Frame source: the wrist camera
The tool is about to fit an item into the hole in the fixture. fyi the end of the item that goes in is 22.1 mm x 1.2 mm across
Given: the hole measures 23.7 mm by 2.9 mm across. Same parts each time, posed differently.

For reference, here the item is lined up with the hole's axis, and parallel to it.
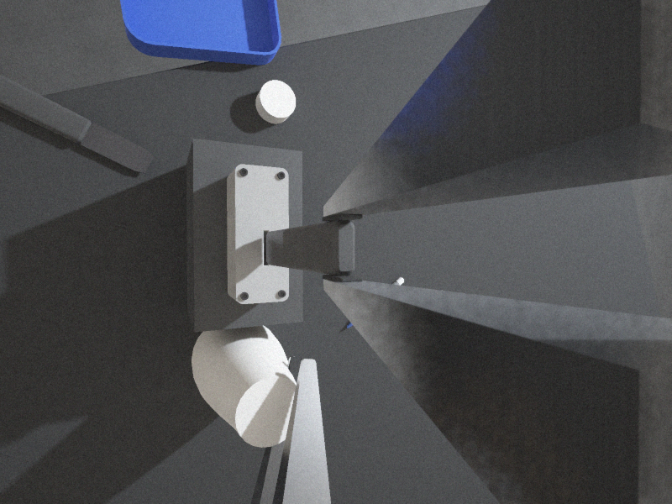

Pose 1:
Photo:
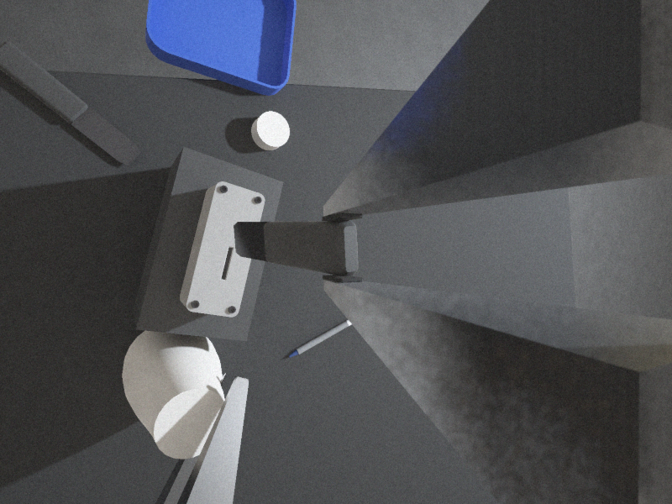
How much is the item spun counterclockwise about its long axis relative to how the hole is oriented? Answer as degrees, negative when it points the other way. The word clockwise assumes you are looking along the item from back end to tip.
19

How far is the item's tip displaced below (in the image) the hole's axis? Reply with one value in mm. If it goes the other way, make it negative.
-18

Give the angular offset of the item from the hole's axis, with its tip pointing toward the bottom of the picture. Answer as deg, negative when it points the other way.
-2
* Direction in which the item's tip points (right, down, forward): [-0.60, -0.06, 0.80]

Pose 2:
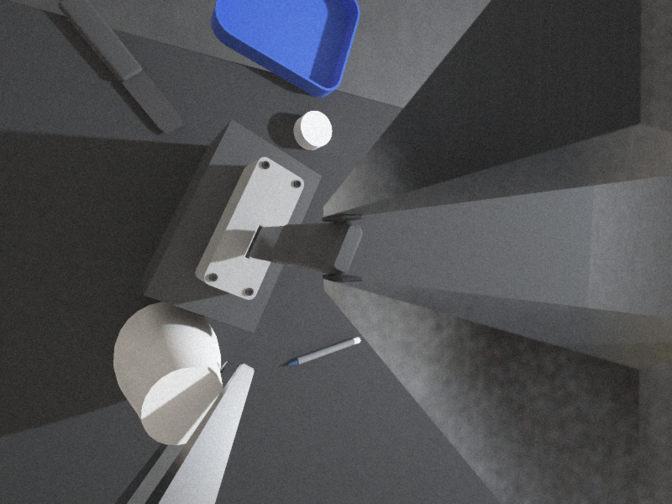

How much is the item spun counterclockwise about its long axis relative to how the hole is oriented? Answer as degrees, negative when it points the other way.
0

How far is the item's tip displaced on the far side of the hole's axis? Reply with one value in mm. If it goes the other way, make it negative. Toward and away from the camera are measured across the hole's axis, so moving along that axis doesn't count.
0

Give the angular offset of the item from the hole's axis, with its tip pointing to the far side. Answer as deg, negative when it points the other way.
0
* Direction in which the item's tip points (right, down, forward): [-0.50, -0.04, 0.87]

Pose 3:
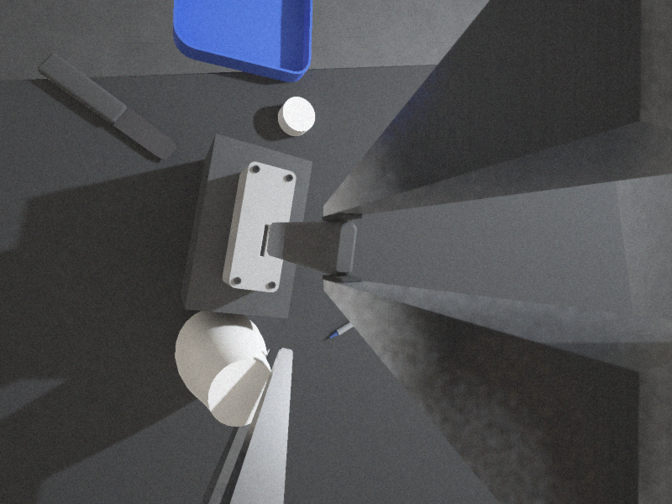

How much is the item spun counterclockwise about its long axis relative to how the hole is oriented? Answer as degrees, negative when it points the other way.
4

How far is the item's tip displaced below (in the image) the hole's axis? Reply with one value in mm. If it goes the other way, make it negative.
-1

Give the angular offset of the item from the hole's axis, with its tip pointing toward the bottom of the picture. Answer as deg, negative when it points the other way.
-3
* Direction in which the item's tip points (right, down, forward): [-0.42, -0.07, 0.91]

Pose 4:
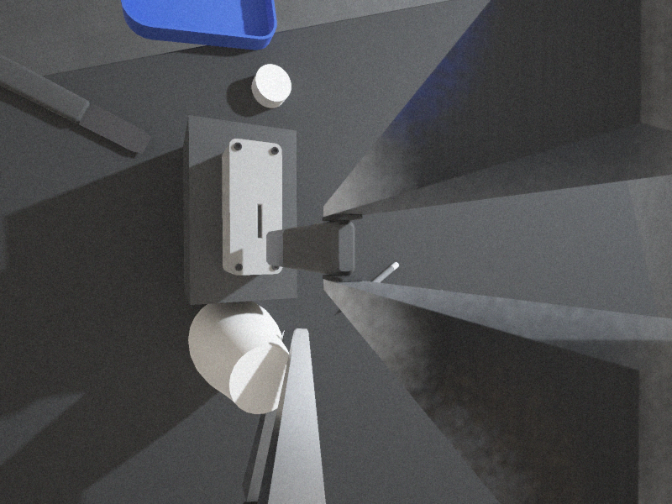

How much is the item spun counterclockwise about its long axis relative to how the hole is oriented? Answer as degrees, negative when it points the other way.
0

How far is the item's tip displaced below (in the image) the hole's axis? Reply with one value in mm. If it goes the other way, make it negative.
19

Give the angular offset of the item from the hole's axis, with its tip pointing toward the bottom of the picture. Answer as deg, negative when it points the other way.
0
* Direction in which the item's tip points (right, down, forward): [-0.43, -0.01, 0.90]

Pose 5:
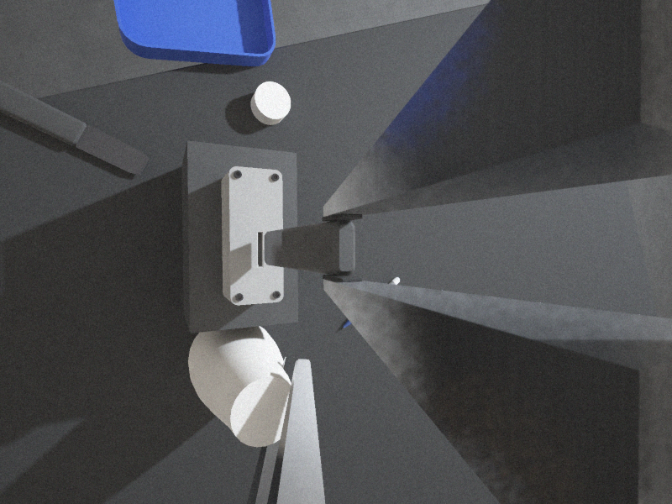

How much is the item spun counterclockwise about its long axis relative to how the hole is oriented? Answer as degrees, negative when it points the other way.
0

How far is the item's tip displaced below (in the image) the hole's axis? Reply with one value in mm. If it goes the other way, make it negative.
-1

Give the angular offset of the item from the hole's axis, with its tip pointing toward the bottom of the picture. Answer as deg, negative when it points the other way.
0
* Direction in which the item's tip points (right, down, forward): [-0.44, -0.01, 0.90]

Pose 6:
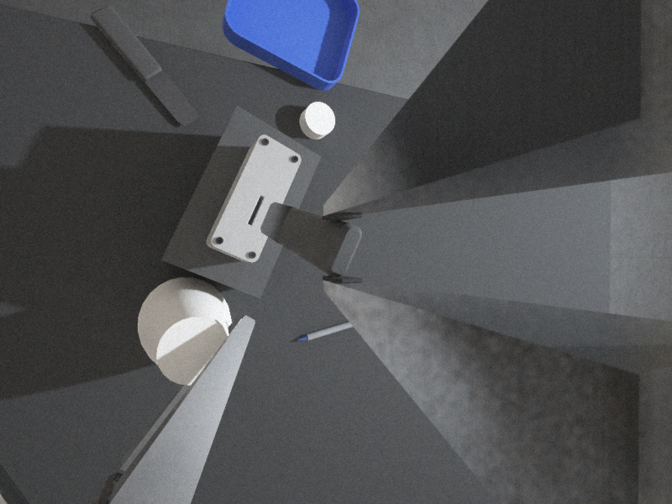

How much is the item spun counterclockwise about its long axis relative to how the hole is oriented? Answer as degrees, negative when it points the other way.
3

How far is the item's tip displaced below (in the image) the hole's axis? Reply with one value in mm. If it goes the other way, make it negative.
7

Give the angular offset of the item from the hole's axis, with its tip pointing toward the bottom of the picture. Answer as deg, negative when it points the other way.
-11
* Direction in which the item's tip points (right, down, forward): [-0.43, -0.20, 0.88]

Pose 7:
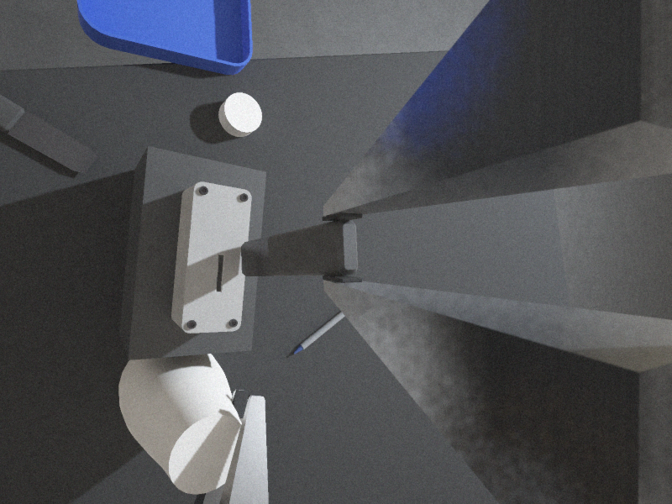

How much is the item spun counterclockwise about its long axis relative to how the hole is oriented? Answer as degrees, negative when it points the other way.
5

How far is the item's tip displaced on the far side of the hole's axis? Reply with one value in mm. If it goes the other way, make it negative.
12
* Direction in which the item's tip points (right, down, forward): [-0.57, 0.06, 0.82]
